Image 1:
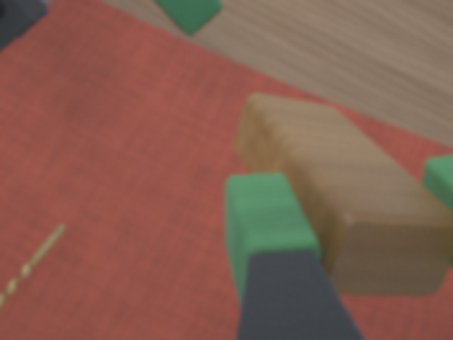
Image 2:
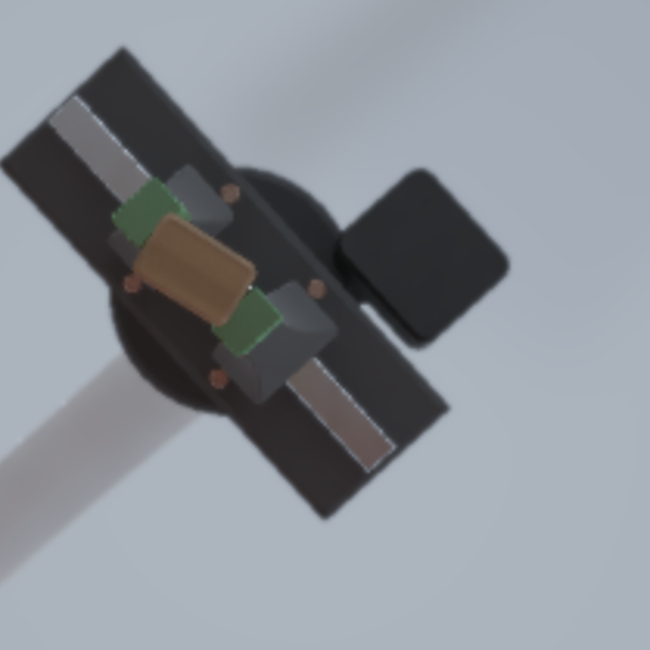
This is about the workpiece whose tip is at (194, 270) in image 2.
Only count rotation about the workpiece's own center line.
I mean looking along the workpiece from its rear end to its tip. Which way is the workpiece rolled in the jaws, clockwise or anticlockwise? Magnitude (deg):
Clockwise, 15°

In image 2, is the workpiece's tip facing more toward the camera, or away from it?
Toward

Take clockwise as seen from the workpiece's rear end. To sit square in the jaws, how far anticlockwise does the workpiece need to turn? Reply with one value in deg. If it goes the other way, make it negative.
15

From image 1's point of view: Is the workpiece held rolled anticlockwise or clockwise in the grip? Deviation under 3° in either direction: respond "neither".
Clockwise
